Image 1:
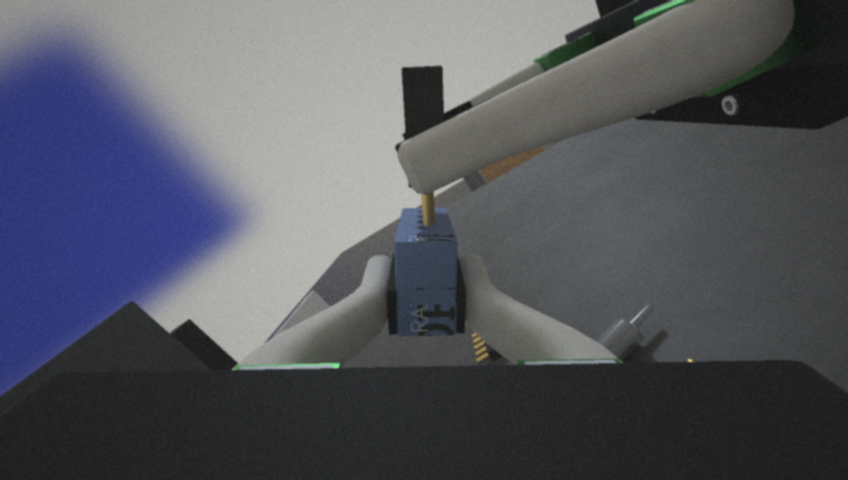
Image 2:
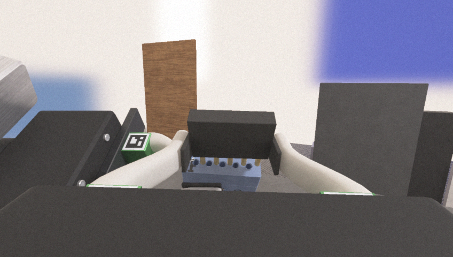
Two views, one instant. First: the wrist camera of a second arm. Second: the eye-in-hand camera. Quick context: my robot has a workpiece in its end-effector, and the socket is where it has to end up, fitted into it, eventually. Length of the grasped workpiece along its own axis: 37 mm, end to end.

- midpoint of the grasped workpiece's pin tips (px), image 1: [427, 209]
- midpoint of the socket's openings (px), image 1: [424, 221]
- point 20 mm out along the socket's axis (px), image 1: [424, 149]
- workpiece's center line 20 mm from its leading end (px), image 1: [424, 139]
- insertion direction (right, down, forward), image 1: [0.01, 0.96, 0.27]
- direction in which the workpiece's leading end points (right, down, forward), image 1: [0.04, 0.94, 0.33]
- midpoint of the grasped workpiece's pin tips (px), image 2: [230, 163]
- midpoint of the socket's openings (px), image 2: [222, 164]
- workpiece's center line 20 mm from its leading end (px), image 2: [230, 140]
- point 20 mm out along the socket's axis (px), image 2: [224, 142]
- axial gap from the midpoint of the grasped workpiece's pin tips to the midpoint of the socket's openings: 2.7 mm
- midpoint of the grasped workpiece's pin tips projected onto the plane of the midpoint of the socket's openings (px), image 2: [229, 165]
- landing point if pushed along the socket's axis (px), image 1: [427, 218]
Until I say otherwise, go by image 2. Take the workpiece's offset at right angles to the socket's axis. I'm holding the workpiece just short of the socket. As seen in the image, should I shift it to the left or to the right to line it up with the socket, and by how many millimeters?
To the left, 4.5 mm
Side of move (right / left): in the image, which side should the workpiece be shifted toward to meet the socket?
Left
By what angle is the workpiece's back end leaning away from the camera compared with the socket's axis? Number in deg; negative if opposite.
2
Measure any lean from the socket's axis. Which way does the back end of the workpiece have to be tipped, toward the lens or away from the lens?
Toward the lens
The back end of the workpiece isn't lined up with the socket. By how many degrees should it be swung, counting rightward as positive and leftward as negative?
+4°
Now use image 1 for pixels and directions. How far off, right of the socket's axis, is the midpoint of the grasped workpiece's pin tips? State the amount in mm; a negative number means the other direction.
0.9
